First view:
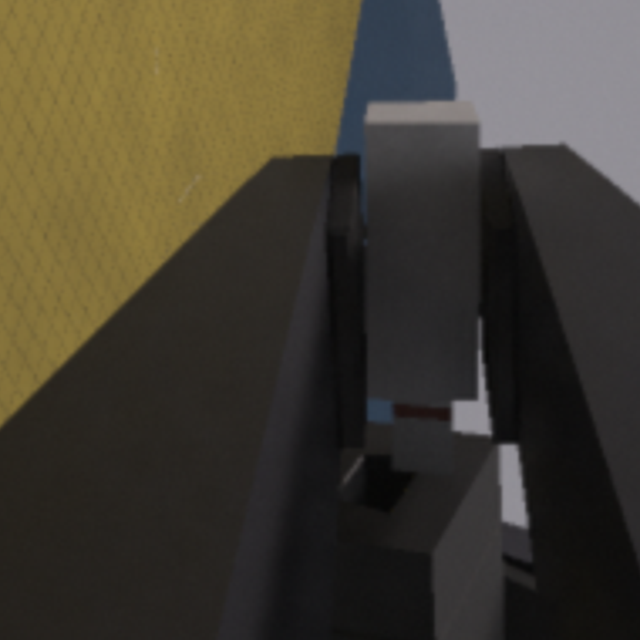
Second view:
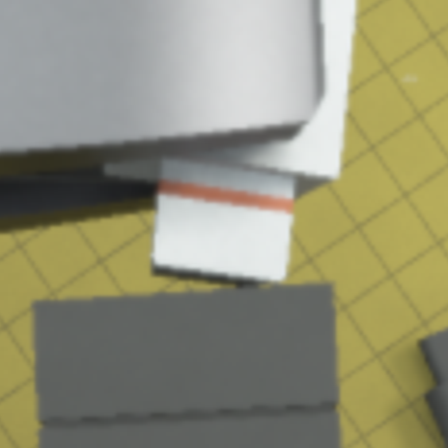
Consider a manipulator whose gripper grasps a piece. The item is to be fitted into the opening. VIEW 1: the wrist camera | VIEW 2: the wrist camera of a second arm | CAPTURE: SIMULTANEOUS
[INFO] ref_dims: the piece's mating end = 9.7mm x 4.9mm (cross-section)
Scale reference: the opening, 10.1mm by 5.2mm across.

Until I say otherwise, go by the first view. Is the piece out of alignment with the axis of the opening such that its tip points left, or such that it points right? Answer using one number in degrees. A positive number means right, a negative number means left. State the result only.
-2

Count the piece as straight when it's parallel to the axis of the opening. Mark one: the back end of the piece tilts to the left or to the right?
right

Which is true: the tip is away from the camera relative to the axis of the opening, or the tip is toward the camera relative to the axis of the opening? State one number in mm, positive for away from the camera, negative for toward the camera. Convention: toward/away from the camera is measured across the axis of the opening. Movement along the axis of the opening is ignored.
1

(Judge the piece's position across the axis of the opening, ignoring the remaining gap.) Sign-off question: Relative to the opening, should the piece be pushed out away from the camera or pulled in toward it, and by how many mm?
In toward the camera, 1 mm

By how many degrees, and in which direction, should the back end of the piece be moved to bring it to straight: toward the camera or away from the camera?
8°, toward the camera

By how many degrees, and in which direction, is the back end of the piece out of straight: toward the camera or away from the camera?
8°, away from the camera

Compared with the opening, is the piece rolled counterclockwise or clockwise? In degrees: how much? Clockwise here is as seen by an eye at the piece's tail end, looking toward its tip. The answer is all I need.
18° counterclockwise

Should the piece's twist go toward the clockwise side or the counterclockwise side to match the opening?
clockwise

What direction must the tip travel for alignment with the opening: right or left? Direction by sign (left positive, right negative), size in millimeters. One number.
4

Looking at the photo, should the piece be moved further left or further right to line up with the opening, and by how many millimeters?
Further left, 4 mm
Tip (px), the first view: x=421, y=456
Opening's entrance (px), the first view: x=378, y=479
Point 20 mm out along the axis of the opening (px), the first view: x=367, y=256
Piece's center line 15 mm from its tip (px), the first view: x=421, y=282
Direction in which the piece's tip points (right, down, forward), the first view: [0.02, 0.98, 0.19]
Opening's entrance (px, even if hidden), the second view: x=182, y=309
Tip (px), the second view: x=208, y=277
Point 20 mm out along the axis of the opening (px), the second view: x=169, y=33
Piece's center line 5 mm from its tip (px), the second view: x=215, y=206
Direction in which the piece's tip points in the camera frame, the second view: [-0.10, 1.00, -0.01]
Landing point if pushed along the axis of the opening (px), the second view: x=209, y=300
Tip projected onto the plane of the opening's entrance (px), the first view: x=422, y=473
